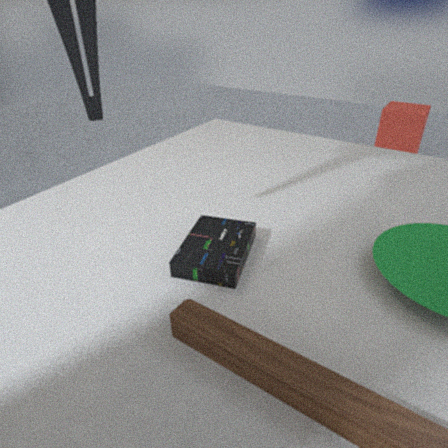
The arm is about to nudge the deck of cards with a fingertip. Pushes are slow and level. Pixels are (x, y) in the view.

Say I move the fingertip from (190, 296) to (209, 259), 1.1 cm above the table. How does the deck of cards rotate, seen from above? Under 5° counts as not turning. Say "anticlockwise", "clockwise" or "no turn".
no turn
